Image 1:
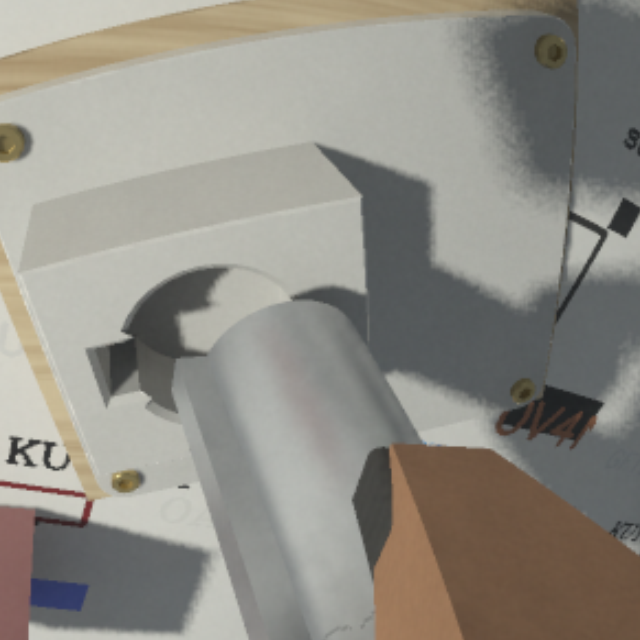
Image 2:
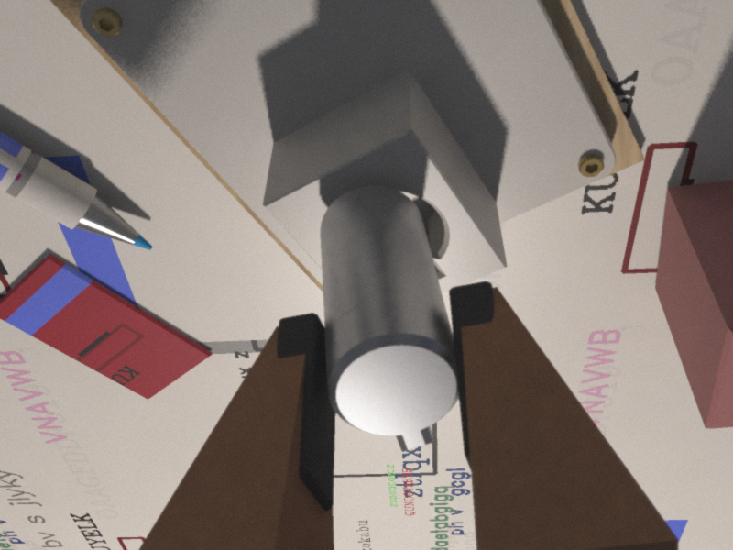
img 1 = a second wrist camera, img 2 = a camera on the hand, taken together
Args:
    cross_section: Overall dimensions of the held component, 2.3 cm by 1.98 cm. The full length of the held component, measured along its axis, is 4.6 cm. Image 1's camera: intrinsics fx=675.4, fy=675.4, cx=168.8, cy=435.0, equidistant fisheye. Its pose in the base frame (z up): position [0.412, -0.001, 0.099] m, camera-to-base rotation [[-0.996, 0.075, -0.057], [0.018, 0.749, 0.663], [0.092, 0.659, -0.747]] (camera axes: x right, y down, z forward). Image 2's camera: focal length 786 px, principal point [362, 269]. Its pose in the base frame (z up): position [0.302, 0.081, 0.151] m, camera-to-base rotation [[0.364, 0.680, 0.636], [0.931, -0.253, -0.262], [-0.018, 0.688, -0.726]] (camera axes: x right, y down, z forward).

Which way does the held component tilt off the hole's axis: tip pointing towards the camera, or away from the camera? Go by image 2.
Away
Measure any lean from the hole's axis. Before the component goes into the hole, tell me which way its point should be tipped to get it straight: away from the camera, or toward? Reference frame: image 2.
Toward
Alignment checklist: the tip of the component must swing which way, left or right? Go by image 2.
right
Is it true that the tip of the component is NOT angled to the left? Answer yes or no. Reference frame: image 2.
no
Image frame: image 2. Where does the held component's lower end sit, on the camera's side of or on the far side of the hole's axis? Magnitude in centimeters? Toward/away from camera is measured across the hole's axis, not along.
0.6 cm to the camera's side
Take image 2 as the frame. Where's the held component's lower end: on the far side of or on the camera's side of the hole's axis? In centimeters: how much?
0.6 cm to the camera's side
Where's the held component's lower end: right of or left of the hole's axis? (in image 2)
Left
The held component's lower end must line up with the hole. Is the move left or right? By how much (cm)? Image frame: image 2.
0.3 cm right
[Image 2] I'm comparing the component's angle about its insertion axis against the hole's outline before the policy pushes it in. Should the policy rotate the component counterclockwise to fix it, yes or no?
Yes.
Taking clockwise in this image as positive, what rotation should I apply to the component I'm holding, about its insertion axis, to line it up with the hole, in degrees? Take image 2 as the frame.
-16°
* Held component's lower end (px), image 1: [277, 359]
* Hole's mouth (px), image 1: [216, 352]
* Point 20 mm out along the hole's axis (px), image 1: [245, 463]
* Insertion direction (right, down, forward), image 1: [-0.09, -0.66, 0.75]
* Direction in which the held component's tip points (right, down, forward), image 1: [-0.22, -0.74, 0.63]
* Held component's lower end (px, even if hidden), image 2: [371, 228]
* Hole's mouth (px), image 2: [388, 238]
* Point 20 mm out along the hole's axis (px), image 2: [389, 310]
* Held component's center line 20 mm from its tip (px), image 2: [380, 287]
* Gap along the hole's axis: 0.4 cm
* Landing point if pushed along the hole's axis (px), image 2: [371, 215]
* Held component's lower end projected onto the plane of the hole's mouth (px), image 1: [270, 341]
